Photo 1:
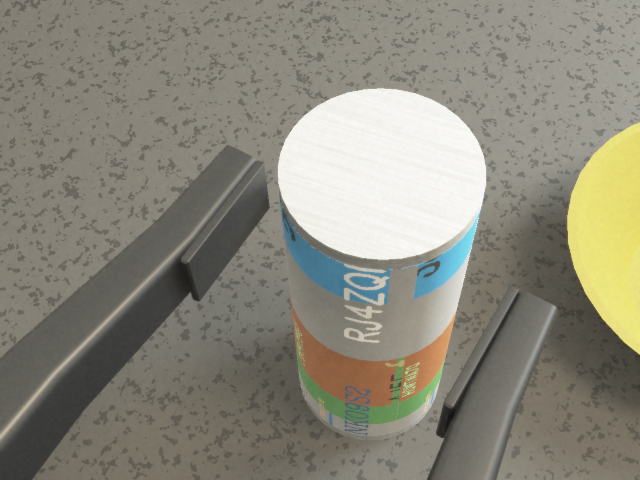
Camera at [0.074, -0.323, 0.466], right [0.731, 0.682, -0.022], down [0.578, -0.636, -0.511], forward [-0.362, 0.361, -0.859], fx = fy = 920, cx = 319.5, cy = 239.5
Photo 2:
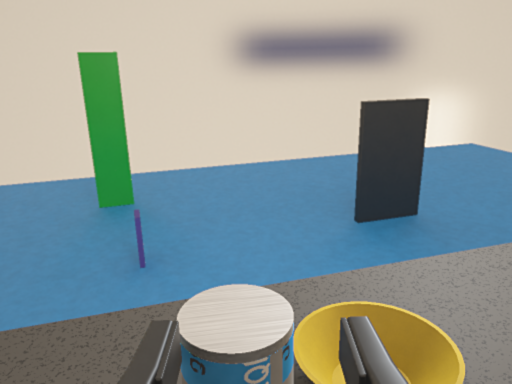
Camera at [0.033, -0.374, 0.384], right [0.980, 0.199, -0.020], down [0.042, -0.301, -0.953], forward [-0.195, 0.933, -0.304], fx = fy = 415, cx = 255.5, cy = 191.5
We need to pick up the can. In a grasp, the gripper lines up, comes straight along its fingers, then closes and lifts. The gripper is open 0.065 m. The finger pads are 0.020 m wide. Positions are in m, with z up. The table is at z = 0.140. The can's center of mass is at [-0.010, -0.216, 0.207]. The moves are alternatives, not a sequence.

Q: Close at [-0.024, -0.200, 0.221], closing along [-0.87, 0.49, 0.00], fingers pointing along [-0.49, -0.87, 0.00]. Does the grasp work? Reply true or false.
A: false

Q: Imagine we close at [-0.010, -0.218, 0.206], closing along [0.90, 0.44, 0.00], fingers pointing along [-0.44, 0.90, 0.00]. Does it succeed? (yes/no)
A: yes

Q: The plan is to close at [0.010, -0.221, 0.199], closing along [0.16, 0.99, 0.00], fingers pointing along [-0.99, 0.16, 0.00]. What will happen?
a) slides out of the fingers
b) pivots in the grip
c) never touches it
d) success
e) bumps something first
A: a

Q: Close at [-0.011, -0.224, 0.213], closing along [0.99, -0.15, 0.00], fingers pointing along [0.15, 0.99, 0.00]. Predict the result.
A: It's held firmly, and lifts cleanly.

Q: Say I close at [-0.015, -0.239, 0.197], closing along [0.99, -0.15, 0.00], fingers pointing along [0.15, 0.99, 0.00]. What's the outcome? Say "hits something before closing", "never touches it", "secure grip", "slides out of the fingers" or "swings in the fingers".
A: slides out of the fingers
